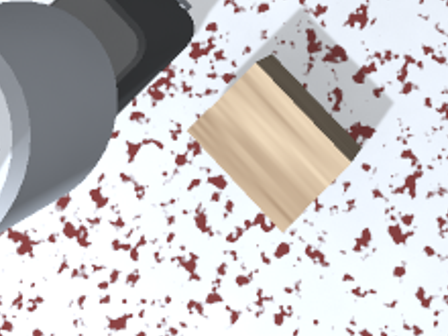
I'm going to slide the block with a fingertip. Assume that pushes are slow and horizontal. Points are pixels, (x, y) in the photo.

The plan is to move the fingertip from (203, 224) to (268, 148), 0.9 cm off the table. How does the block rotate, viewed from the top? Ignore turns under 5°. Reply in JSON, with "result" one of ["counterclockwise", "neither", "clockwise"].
{"result": "neither"}
